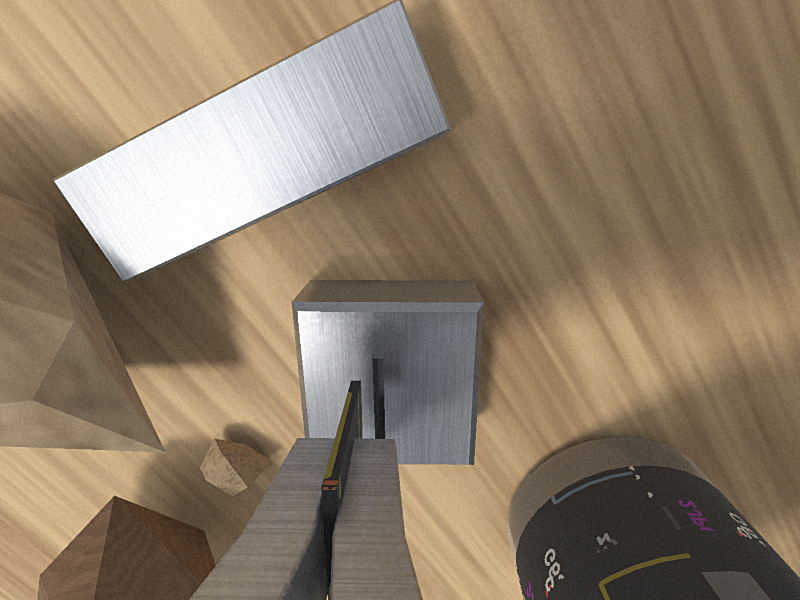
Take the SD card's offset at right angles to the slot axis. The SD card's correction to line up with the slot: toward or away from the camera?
Toward

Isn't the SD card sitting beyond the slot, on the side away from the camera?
Yes

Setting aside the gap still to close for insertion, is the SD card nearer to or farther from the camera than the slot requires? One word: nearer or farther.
farther

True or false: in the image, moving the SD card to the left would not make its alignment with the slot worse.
False

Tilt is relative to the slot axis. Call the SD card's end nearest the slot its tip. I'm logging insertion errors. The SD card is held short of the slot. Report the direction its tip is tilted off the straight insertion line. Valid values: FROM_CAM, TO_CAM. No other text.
FROM_CAM

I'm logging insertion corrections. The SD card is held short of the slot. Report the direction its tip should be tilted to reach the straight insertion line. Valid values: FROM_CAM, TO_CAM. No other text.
TO_CAM
